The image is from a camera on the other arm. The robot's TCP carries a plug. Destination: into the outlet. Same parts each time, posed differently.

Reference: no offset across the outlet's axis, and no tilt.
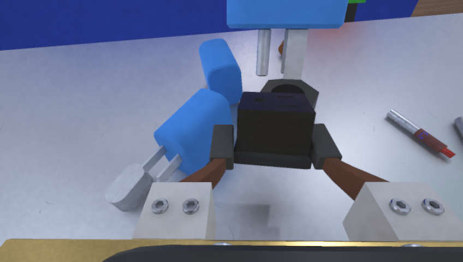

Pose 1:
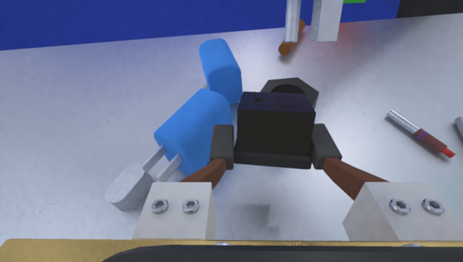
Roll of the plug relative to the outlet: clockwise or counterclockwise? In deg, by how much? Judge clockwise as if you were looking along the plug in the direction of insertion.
clockwise, 1°

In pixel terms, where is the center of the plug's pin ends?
[307, 42]

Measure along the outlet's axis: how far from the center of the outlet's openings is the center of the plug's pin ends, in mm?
22.5 mm

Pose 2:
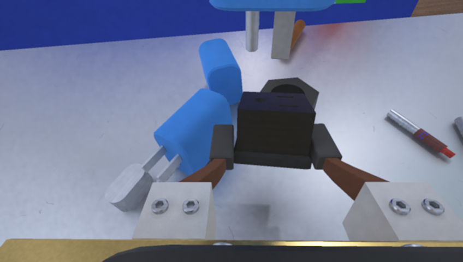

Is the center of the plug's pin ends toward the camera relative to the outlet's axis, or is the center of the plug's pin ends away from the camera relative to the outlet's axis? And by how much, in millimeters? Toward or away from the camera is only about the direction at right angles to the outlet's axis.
away, 1.1 mm

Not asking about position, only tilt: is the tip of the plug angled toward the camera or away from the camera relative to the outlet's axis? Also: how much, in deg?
away, 19°

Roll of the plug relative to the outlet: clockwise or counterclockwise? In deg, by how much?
clockwise, 4°

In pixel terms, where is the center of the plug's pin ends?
[266, 50]

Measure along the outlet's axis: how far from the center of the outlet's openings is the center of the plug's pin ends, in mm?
19.3 mm

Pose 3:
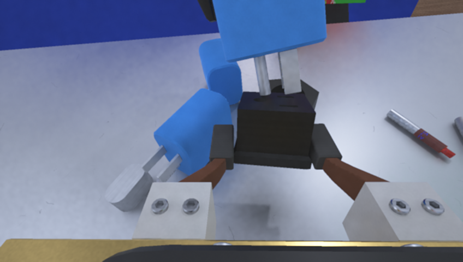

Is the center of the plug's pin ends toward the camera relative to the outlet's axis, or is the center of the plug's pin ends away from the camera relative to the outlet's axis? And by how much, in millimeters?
away, 5.8 mm

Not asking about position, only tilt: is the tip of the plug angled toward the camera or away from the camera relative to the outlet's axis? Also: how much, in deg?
toward, 2°

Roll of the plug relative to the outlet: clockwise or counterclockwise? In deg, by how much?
0°

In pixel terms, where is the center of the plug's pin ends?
[279, 92]

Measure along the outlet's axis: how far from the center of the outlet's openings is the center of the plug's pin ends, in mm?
2.0 mm

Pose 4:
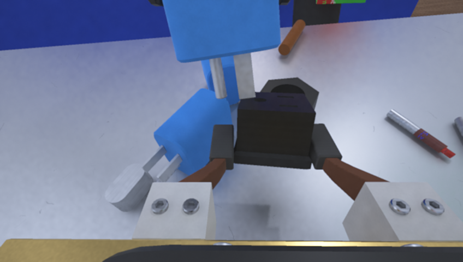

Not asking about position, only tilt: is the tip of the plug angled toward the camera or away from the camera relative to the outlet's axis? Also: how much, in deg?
0°

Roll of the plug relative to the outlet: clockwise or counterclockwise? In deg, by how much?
counterclockwise, 4°

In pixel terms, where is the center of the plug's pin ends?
[235, 95]

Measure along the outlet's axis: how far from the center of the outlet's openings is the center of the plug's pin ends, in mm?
1.4 mm

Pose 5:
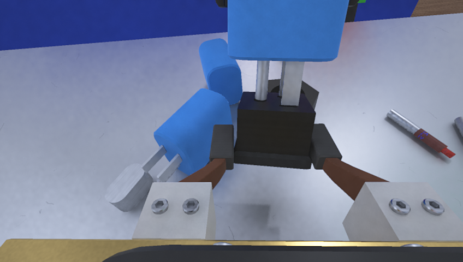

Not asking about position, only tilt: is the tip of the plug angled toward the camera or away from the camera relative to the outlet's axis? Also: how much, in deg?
0°

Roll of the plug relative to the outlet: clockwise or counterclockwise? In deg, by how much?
0°

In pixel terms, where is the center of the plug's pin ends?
[275, 100]

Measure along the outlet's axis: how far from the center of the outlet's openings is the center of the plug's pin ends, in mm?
0.2 mm

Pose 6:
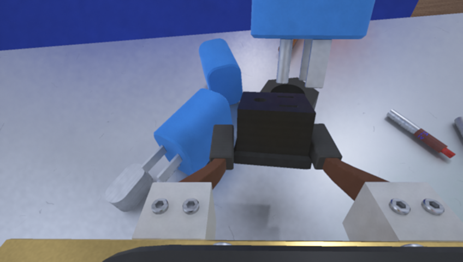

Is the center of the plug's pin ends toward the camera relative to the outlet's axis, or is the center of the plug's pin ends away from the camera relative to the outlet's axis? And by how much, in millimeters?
away, 2.5 mm

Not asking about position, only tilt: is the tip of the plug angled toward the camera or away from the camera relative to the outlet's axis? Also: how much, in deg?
0°

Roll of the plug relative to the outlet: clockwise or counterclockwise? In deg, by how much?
counterclockwise, 2°

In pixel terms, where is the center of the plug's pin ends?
[296, 83]

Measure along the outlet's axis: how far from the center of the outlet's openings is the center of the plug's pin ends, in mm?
7.0 mm

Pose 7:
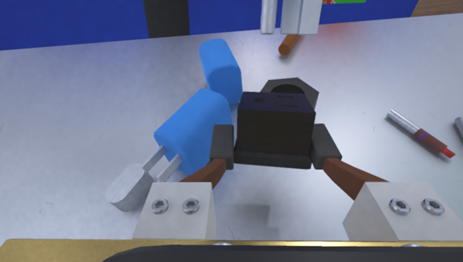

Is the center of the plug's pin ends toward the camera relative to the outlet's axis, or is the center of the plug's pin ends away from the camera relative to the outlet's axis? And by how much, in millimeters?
toward, 5.3 mm

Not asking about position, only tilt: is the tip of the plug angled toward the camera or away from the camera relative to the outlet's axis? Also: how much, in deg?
0°

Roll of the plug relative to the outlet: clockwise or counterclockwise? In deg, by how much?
counterclockwise, 21°

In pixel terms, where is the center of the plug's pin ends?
[283, 34]

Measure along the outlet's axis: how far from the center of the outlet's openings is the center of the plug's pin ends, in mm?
25.0 mm
